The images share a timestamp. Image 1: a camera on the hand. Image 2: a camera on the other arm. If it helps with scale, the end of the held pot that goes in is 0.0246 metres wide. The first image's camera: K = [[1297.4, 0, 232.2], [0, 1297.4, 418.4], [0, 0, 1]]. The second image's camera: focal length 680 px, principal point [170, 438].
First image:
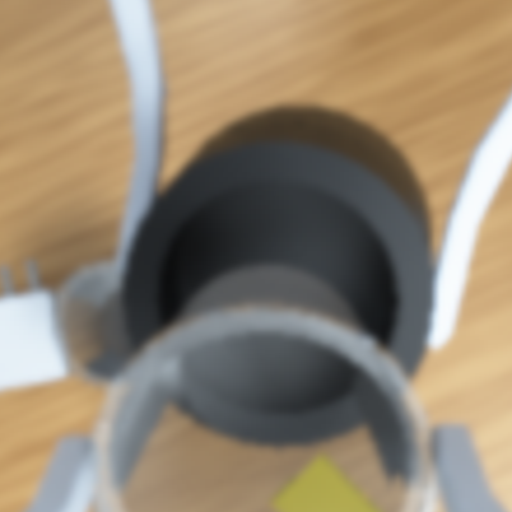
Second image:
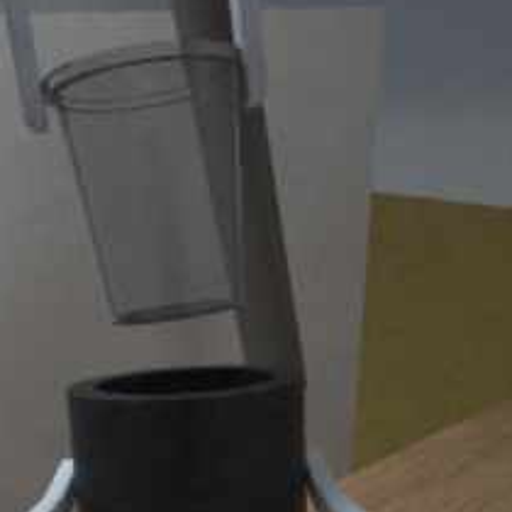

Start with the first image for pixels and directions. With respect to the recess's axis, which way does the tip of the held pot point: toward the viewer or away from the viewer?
Away
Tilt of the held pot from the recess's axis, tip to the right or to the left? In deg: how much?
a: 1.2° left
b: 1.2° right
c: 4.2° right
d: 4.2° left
d
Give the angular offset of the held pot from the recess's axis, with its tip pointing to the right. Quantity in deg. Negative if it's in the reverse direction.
-4.2
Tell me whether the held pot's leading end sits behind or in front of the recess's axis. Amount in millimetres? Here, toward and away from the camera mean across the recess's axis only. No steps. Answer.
4.2 mm behind
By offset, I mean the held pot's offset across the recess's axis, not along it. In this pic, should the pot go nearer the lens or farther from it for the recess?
Nearer
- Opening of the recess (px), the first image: [276, 301]
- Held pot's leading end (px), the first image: [267, 361]
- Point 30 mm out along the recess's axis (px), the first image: [251, 376]
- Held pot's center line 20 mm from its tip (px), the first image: [265, 413]
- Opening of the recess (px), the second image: [184, 380]
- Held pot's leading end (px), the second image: [176, 313]
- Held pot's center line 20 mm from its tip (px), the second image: [160, 199]
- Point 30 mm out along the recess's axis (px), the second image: [173, 204]
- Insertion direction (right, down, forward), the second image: [0.06, 0.97, 0.22]
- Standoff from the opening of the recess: 11.6 mm
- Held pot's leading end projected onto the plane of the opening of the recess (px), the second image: [180, 377]
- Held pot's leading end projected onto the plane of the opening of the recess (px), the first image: [276, 333]
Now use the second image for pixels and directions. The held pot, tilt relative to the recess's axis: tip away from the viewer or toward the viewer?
Away
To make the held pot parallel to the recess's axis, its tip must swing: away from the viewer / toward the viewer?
Toward
